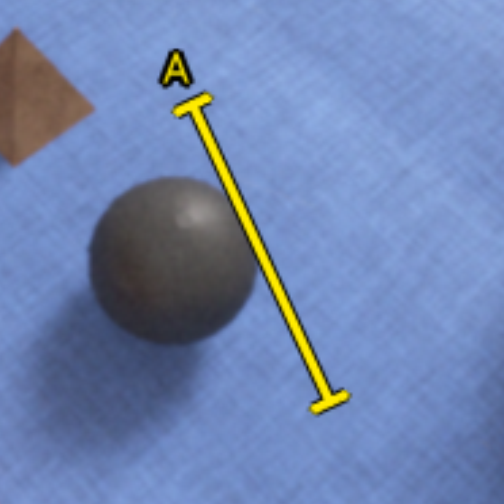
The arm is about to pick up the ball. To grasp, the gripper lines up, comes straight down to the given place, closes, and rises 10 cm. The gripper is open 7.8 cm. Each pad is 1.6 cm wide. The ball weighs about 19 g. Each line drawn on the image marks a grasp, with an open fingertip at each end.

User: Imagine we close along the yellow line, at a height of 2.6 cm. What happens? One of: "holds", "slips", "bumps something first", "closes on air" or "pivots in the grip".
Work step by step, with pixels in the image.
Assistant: Open fingertips: (192, 104) and (329, 402)
Way in: clear.
The fingers overlap it by 1.0 cm from their tips.
They meet a corner or a slope.
That's too steep for friction to hold.
Answer: slips
